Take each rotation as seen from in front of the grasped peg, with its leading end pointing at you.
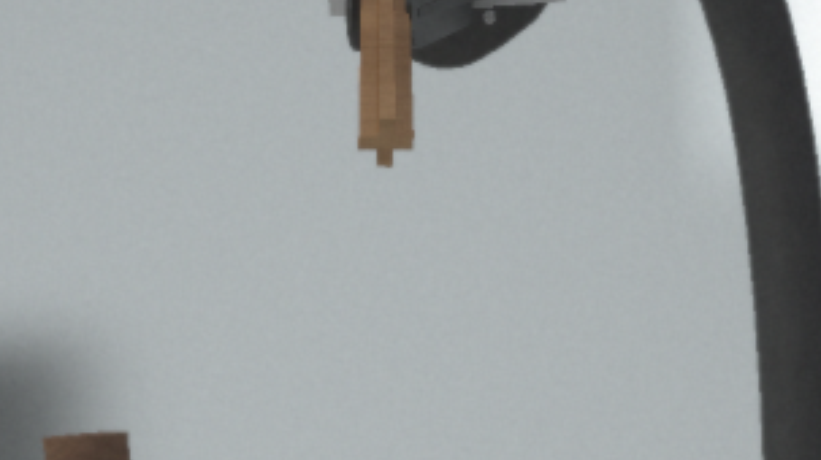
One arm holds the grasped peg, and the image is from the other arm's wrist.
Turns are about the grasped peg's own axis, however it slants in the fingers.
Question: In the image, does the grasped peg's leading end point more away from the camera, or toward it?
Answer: toward
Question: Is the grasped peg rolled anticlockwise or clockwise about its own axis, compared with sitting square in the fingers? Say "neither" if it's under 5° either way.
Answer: clockwise
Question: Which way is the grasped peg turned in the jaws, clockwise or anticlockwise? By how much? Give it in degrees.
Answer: clockwise, 11°
